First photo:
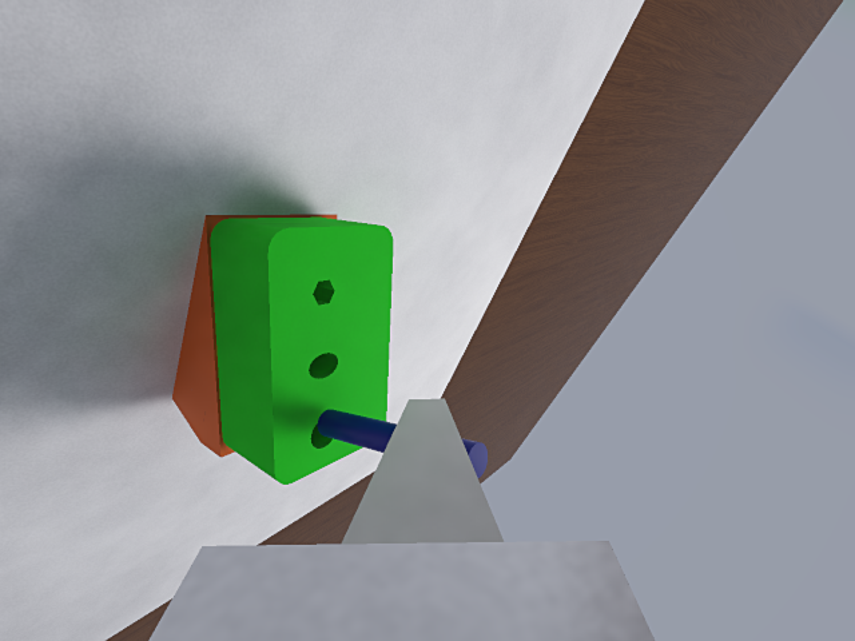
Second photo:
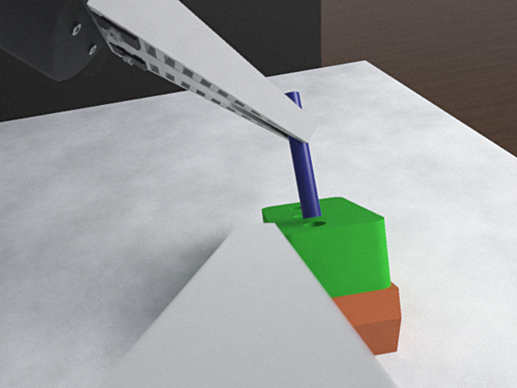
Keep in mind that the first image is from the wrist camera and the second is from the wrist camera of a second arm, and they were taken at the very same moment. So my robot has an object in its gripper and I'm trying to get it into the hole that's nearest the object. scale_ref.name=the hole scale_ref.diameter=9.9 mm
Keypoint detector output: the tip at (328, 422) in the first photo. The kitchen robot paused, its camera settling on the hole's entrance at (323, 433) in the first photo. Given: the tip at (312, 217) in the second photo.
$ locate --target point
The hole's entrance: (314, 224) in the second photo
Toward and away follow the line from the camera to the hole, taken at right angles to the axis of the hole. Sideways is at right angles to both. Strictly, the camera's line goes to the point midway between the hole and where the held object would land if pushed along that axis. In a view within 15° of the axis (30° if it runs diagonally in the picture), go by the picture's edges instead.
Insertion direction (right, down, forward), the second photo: [0.13, 0.98, 0.13]
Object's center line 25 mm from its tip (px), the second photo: (302, 161)

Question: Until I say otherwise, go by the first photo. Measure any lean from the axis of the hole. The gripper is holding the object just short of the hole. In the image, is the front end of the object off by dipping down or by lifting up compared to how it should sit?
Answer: down

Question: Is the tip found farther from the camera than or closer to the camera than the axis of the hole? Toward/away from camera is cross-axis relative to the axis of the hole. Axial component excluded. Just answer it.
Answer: Closer

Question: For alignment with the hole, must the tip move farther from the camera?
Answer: Yes

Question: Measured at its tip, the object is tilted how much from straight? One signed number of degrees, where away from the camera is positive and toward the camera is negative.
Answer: +8.5°

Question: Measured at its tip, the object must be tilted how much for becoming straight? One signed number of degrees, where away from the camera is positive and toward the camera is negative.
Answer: -8.5°
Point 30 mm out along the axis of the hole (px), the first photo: (394, 471)
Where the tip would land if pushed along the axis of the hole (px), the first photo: (324, 420)
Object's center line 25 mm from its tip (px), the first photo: (385, 437)
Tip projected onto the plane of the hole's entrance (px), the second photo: (312, 222)
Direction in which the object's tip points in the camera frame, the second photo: [0.17, 0.98, -0.07]
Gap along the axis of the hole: 2.2 mm
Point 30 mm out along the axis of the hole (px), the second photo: (306, 154)
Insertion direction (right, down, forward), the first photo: [-0.77, -0.21, 0.60]
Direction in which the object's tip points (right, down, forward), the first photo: [-0.75, -0.02, 0.66]

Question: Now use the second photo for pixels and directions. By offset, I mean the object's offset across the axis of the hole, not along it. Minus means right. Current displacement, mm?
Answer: 0.7 mm

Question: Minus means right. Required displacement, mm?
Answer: -0.7 mm
